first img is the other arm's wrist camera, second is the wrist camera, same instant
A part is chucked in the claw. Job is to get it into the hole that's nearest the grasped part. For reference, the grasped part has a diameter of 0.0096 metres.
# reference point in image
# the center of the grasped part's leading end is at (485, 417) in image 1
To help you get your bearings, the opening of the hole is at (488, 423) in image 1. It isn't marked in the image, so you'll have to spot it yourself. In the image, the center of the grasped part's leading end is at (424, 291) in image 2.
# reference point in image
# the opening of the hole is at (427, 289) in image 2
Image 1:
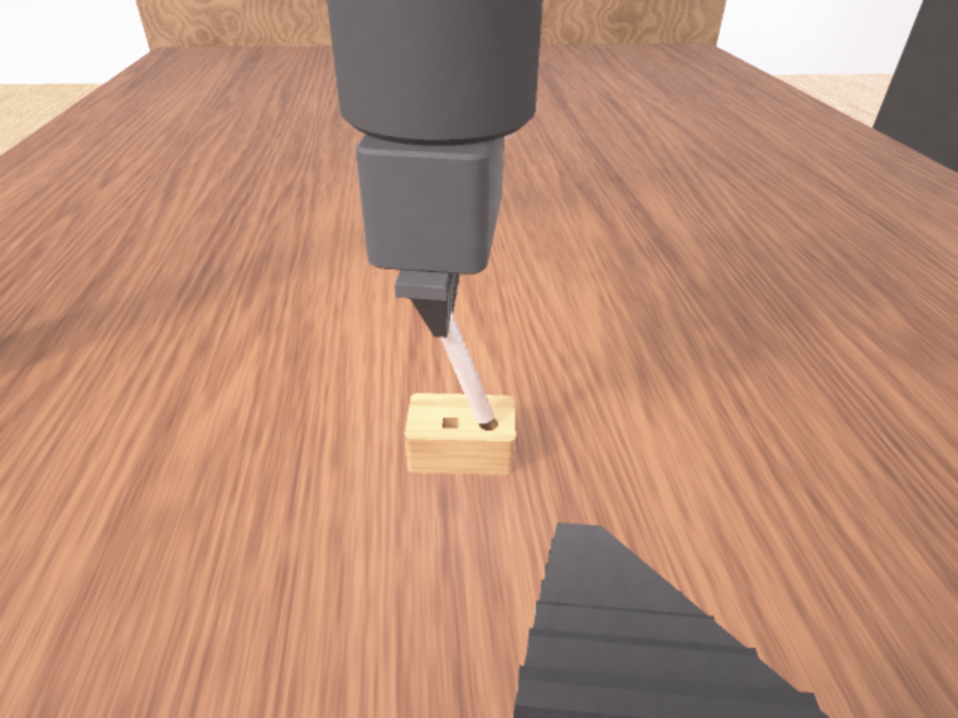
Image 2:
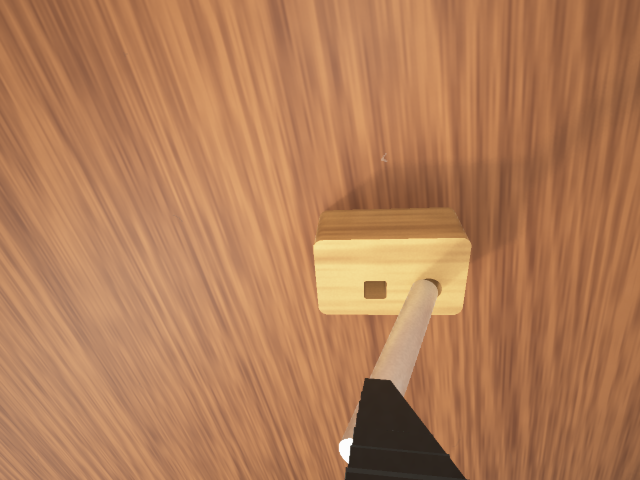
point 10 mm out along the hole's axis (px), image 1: (488, 409)
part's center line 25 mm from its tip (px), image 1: (468, 378)
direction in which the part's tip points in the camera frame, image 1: [0.32, 0.80, 0.51]
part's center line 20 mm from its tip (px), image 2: (411, 323)
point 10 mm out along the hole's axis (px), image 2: (432, 307)
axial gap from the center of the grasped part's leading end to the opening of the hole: 3.0 mm
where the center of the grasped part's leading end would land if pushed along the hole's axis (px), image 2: (423, 286)
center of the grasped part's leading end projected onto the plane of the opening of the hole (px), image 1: (485, 421)

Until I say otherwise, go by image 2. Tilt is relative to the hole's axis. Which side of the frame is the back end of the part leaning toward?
Left

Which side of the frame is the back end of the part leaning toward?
Left

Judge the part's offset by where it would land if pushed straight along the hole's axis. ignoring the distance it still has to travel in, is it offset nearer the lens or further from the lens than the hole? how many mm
nearer the lens, 2.0 mm

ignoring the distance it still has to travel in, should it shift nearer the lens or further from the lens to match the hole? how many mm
further from the lens, 2.0 mm

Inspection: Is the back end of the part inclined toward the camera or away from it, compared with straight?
The back end is inclined 10° toward the camera.

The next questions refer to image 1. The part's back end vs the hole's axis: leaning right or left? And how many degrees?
20 degrees left

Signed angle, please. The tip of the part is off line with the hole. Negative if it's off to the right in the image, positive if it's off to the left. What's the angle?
-20°
